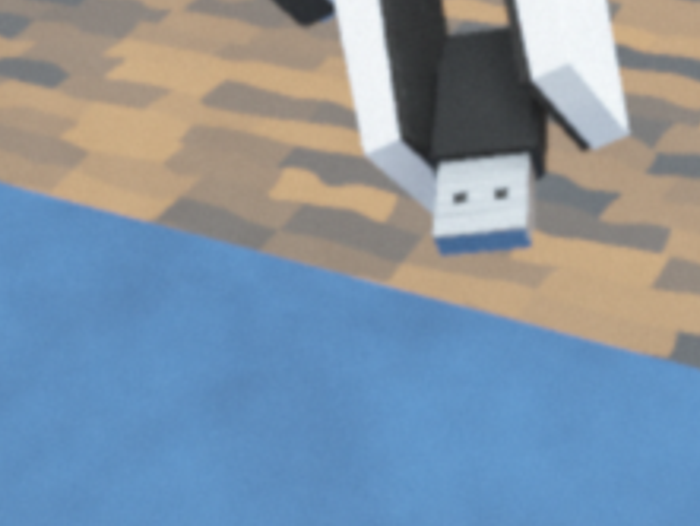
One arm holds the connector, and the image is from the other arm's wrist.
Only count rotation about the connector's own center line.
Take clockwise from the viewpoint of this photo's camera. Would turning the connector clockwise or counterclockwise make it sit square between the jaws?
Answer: counterclockwise
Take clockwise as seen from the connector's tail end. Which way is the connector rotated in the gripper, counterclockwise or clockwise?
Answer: counterclockwise
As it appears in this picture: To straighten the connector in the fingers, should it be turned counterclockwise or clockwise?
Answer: counterclockwise
